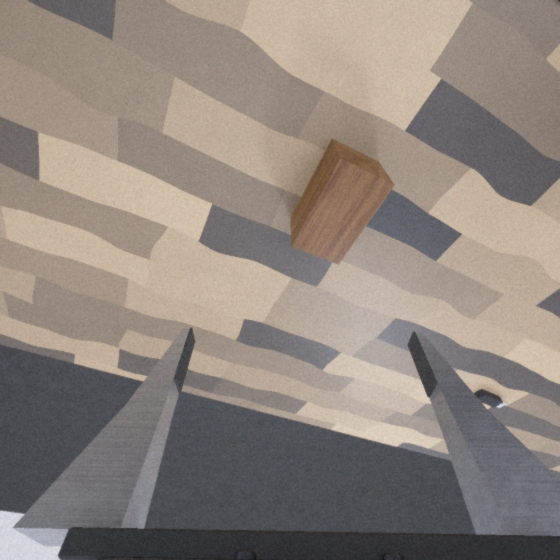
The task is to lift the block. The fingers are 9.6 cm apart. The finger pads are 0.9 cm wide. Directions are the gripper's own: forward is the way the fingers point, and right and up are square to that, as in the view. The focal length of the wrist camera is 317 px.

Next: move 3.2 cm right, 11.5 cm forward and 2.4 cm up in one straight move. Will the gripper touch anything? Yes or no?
No
